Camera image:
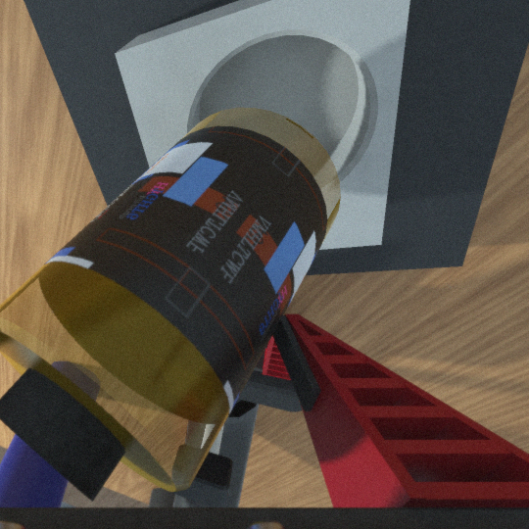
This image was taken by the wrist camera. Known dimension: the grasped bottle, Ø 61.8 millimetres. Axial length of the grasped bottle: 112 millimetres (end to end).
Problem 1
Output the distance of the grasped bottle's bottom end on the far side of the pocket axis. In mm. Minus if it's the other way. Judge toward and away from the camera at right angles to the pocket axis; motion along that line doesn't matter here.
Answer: 8
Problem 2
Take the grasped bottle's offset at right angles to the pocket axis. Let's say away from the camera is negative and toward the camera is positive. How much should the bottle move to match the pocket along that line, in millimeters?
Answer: +8 mm
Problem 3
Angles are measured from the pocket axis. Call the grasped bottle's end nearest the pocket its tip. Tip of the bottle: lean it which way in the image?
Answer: Left
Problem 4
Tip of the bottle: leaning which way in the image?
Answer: Right
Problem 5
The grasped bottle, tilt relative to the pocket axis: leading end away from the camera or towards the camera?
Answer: towards
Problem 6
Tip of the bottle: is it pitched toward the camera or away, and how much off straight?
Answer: Toward, 5°
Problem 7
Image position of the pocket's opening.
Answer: (274, 133)
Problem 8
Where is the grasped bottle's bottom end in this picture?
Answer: (251, 187)
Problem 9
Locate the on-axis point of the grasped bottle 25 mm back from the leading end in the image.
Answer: (220, 227)
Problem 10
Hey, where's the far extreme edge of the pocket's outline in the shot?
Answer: (272, 205)
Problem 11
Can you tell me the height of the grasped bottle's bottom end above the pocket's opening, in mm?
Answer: 29
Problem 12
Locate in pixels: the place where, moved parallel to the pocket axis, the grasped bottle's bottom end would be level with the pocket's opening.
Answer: (253, 154)
